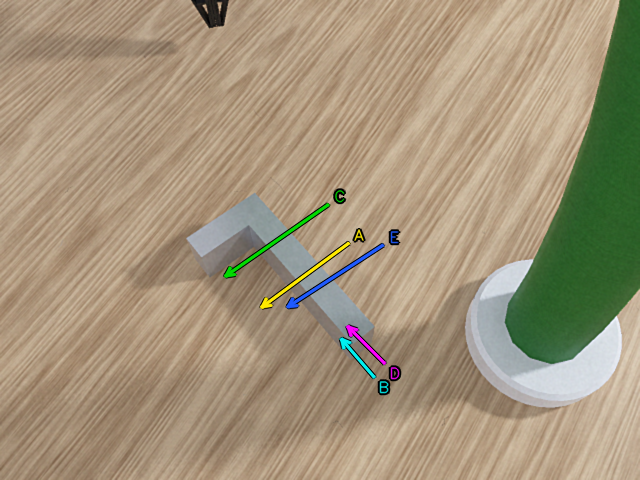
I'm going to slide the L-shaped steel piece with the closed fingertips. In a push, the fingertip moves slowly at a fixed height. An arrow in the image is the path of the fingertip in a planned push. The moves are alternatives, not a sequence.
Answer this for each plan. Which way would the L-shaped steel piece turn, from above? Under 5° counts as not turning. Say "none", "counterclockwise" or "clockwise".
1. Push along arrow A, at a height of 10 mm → clockwise
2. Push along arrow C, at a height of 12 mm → counterclockwise
